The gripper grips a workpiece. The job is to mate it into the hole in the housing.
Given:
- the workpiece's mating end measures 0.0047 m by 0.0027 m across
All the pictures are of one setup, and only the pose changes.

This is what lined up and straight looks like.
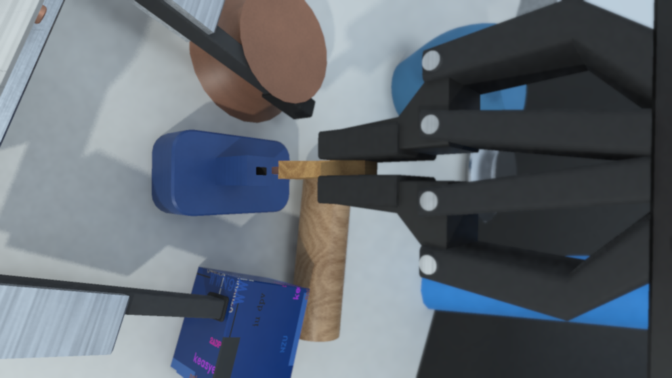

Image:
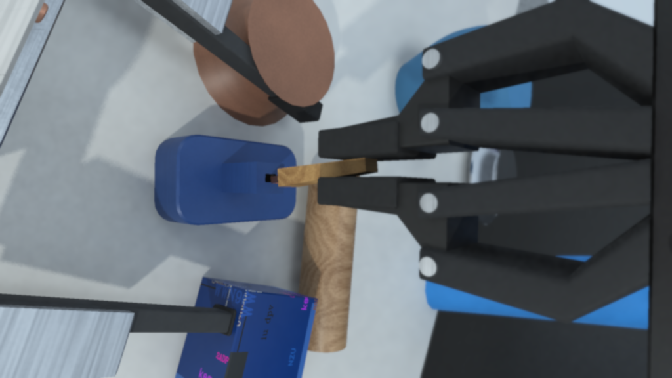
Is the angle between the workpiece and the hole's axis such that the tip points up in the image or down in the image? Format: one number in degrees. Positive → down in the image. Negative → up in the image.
6
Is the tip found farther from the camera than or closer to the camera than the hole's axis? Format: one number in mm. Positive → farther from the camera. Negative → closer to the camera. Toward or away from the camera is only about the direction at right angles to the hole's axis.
1.1
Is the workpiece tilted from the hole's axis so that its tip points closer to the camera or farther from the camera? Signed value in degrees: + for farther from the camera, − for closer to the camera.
0
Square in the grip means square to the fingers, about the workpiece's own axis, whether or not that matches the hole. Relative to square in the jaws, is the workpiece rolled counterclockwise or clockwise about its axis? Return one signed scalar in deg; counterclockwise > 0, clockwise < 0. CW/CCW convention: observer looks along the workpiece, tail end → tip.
0
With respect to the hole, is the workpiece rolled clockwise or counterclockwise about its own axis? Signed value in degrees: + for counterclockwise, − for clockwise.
0
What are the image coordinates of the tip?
[275, 180]
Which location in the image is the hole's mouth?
[270, 178]
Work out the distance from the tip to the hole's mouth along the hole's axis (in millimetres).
1.4 mm

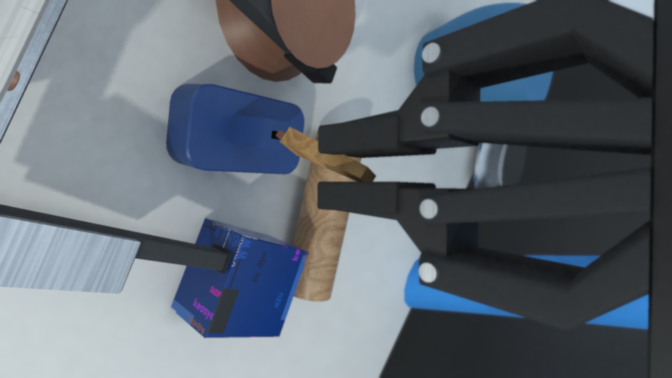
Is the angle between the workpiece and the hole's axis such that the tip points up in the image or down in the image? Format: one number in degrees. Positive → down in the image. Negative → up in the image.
-11
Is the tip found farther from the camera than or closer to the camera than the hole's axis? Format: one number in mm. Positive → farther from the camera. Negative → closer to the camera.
-4.2
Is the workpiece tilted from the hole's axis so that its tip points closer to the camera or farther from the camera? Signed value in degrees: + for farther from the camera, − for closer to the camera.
0
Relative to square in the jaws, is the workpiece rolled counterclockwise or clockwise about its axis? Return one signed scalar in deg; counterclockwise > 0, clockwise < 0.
-24
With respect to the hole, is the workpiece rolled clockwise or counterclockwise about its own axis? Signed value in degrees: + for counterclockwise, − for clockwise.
-24
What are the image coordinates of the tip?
[280, 135]
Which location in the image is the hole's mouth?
[276, 135]
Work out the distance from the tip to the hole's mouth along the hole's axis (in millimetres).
7.7 mm

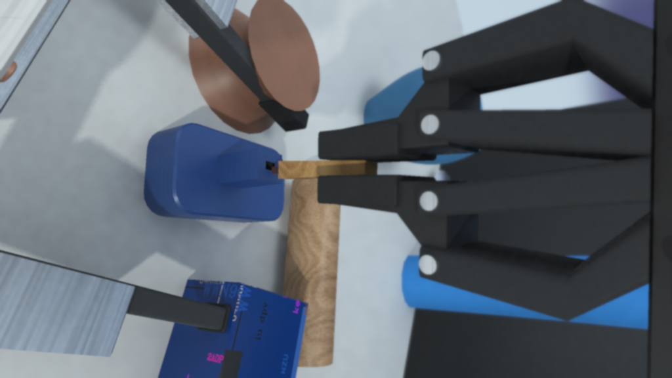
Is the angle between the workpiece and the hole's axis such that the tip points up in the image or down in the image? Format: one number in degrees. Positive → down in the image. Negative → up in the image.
-4
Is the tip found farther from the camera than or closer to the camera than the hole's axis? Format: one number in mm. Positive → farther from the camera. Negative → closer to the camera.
0.4
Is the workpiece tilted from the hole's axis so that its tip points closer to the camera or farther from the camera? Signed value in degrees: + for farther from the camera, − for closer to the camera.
10
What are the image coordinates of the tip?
[276, 170]
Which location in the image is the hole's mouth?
[270, 166]
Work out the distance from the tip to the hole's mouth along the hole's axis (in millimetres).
2.2 mm

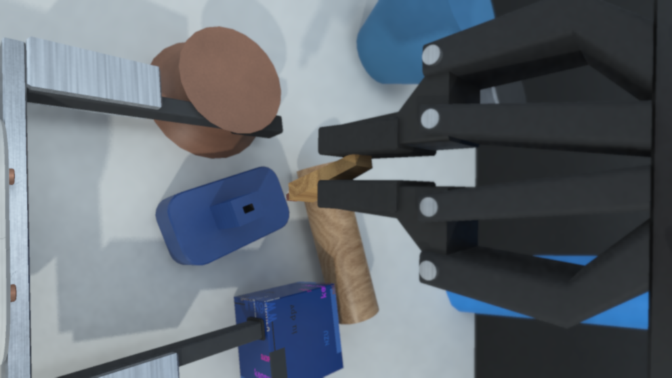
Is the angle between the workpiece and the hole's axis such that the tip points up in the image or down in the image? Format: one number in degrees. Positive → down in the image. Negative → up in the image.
8
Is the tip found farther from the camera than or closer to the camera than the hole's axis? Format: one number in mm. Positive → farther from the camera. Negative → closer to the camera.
3.8
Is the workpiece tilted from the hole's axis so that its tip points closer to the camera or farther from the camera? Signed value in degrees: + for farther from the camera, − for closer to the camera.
3
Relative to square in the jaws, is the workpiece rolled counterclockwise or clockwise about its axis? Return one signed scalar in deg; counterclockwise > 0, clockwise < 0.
-6
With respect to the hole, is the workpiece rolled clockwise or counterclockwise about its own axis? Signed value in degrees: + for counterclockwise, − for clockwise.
-25
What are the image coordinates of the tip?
[291, 198]
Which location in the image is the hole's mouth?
[248, 208]
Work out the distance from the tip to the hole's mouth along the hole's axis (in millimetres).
28.0 mm

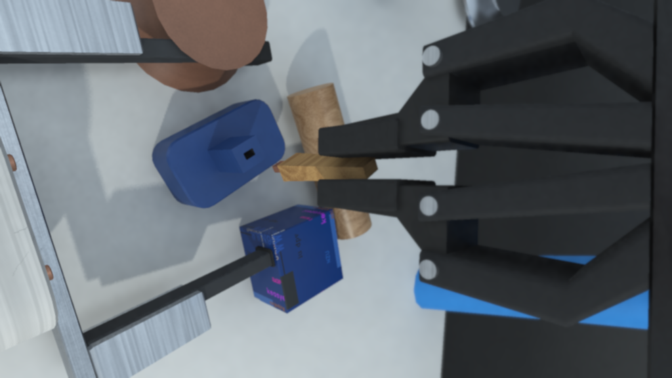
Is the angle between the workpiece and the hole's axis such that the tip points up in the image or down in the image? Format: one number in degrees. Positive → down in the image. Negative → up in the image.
0
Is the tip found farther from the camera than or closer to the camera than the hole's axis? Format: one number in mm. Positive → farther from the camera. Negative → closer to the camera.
-4.1
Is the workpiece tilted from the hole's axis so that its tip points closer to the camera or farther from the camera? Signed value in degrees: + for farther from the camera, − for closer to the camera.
-3
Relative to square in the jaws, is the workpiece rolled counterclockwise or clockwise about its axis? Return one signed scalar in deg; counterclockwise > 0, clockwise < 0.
31
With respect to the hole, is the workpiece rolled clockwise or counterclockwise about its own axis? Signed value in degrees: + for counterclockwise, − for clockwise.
-2
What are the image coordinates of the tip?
[277, 166]
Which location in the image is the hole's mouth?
[249, 154]
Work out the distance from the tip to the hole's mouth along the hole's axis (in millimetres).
26.4 mm

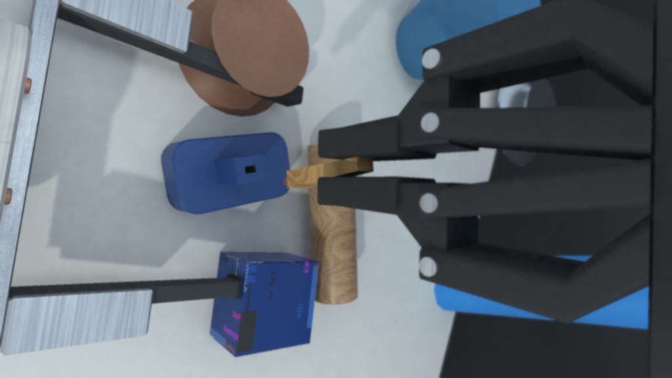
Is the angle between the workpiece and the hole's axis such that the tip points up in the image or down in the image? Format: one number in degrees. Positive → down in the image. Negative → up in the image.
8
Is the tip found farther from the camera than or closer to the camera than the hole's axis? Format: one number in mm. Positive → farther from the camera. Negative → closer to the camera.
2.3
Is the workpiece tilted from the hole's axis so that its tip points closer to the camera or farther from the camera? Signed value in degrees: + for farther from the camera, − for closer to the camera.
2
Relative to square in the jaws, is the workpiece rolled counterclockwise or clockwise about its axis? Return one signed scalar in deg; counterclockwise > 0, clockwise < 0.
0
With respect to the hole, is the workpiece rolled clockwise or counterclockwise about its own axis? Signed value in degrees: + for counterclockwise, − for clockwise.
-11
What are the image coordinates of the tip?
[288, 181]
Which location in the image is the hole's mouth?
[250, 169]
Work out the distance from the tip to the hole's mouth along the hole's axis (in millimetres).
27.6 mm

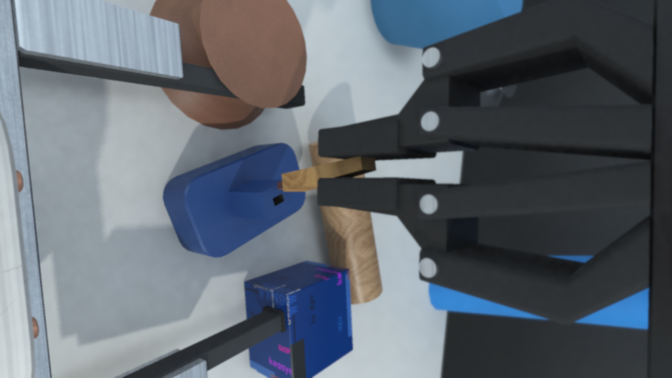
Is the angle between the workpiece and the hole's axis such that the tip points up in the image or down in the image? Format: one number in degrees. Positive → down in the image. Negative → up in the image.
9
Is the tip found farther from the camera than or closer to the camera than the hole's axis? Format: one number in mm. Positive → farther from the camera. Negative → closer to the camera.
-0.7
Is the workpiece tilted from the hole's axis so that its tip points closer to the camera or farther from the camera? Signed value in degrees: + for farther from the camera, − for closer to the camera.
5
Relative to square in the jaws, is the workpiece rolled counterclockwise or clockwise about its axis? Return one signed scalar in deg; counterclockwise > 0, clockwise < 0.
0
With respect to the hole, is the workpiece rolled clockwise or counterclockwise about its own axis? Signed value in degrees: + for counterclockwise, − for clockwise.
-23
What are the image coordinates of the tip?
[282, 186]
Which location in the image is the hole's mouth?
[278, 199]
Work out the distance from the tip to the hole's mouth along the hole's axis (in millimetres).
2.6 mm
